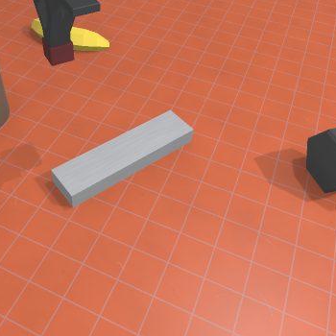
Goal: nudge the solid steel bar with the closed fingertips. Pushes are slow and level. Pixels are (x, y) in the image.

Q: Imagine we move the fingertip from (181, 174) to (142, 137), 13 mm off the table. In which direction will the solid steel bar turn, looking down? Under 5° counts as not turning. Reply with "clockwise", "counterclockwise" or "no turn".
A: counterclockwise
